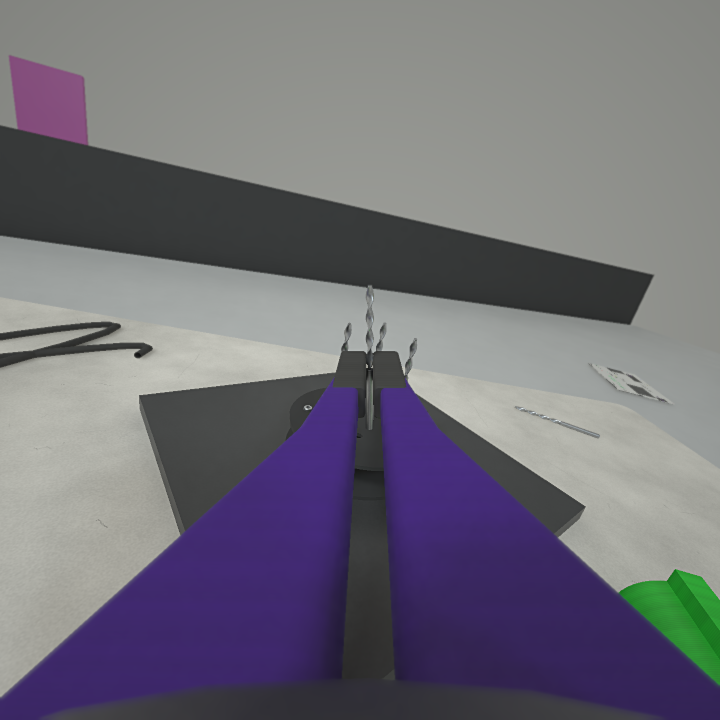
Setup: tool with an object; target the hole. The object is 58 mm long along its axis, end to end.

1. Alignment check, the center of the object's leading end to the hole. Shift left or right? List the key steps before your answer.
Bottom at (369, 428), hole at (357, 435)
Gap along the axis ≈ 7.1 mm
Pushed straight in, it lands at (365, 442)
Its miss has a component of 9.4 px right
Scale that way ≈ 2.36 px/mm
Offset = 9.4 / 2.36 = 4.0 mm
Final answer: left
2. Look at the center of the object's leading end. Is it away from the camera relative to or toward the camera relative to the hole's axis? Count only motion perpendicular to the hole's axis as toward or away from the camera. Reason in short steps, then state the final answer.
Bottom at (369, 428), hole at (357, 435)
Gap along the axis ≈ 7.1 mm
Pushed straight in, it lands at (365, 442)
Its miss has a component of 5.4 px toward the camera
Scale that way ≈ 1.32 px/mm
Offset = 5.4 / 1.32 = 4.1 mm
Final answer: toward
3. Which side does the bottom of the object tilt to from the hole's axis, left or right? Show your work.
Bottom at (369, 428)
50 mm back along its center line: (369, 307)
If it were straight, that would be at (397, 312)
The difference has a component of 27.7 px left
At about 2.73 px/mm, that's 27.7 / 2.73 = 10.1 mm
Its top leans asin(10.1 / 50) = 12° that way, so its bottom points right
Final answer: right
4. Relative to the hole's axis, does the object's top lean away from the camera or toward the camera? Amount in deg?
2° away
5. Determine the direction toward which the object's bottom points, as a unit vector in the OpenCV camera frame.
[0.00, 0.95, 0.30]
